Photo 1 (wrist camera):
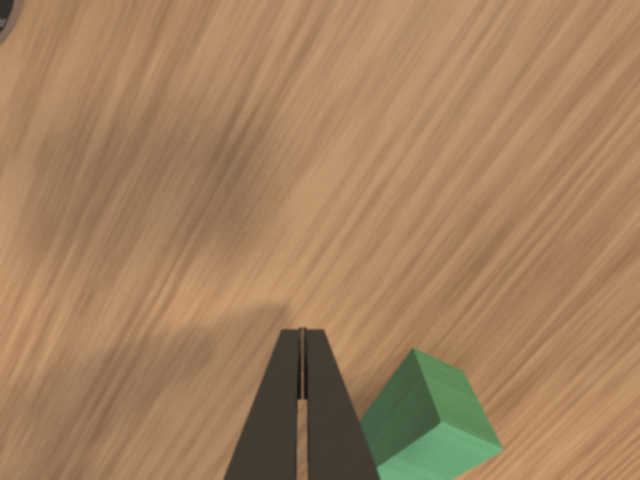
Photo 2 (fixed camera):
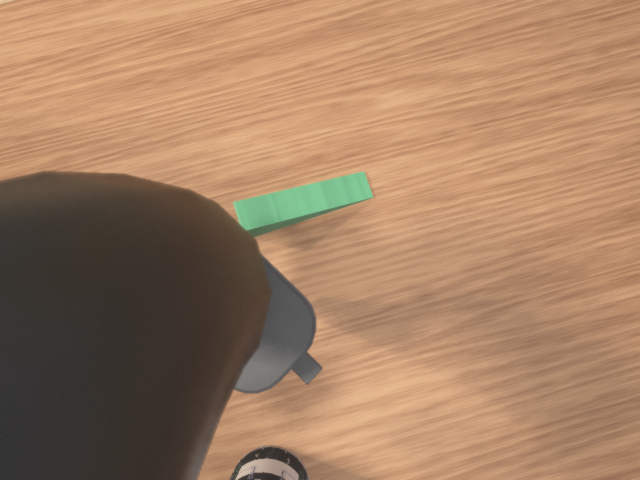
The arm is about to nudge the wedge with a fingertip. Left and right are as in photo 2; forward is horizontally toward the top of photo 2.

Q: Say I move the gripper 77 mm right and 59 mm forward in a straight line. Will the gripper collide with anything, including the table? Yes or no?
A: No
